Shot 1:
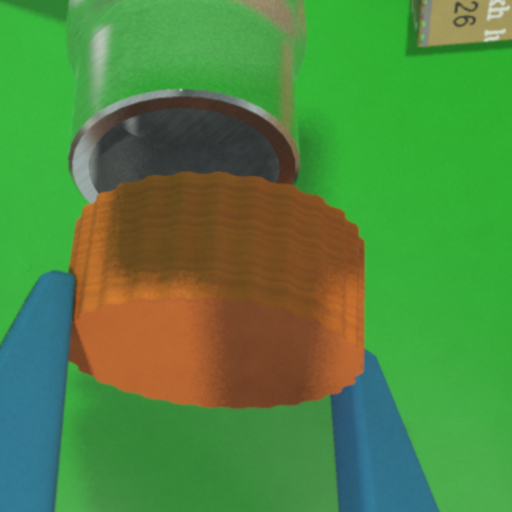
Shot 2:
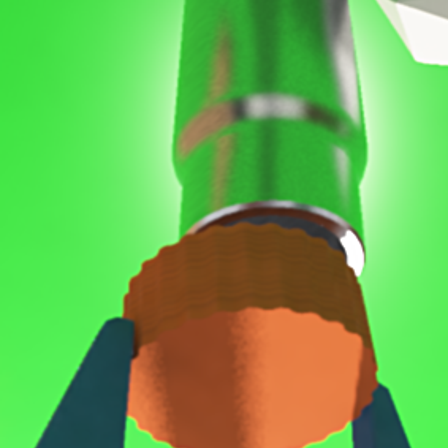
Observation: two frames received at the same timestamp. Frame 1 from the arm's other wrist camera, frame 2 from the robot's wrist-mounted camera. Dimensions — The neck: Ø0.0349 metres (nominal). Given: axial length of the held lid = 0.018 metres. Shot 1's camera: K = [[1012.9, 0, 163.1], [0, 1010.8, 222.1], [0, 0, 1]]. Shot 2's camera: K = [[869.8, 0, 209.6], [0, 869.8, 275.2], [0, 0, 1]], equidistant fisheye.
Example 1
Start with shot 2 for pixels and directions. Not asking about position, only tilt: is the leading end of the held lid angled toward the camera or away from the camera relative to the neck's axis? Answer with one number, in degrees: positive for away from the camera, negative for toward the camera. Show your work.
If it were straight, the held lid would be seen about 57° from end-on
It's seen about 50° from end-on
Its rear end leans 57 - 50 = 7° toward the camera, so its leading end points away from the camera
Answer: 7
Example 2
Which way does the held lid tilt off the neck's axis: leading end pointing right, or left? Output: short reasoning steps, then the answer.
Leading end at (242, 309)
10 mm back along its center line: (247, 355)
If it were straight, that would be at (242, 359)
The difference has a component of 4.7 px right
At about 5.99 px/mm, that's 4.7 / 5.99 = 0.8 mm
Its rear end leans asin(0.8 / 10) = 5° that way, so its leading end points left
Answer: left
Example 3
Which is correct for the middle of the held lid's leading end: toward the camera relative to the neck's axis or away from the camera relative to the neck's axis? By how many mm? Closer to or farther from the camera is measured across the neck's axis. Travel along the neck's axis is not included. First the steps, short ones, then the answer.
Shot 2: leading end at (242, 309), neck at (271, 264)
Shot 1: leading end at (218, 246), neck at (183, 172)
Let g be the gap along the axis, d the offset away from shot 2's camera, and s the offset to the right in shot 2
s ≈ -5.1 mm
In shot 2 it looks 7.8 mm out along the axis: 0.81 g + 0.59 d + 0.01 s = 7.8
In shot 1 it looks 10.7 mm out along the axis: 0.78 g - 0.63 d + 0.02 s = 10.7
Solving: g = 11.7 mm, d = -2.7 mm
Answer: toward, 2.7 mm
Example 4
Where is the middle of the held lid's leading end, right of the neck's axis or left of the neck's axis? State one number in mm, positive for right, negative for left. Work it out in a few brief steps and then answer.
Leading end at (242, 309), neck at (271, 264)
Gap along the axis ≈ 11.7 mm
Pushed straight on, it lands at (243, 255)
Its miss has a component of 28.1 px left
Scale that way ≈ 5.47 px/mm
Offset = 28.1 / 5.47 = 5.1 mm
Answer: -5.1
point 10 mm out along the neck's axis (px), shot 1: (182, 226)
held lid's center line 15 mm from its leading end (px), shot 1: (210, 342)
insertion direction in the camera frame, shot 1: [0.02, -0.81, 0.59]
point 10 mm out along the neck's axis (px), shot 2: (272, 310)
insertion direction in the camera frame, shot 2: [0.03, -0.82, 0.58]
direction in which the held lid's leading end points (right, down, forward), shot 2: [-0.04, -0.73, 0.68]
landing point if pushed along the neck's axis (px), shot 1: (217, 183)
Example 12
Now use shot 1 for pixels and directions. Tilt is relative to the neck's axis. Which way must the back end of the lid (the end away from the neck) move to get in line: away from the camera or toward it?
Toward it
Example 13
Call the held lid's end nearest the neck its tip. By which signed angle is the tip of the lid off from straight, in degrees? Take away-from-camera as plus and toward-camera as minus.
-8°
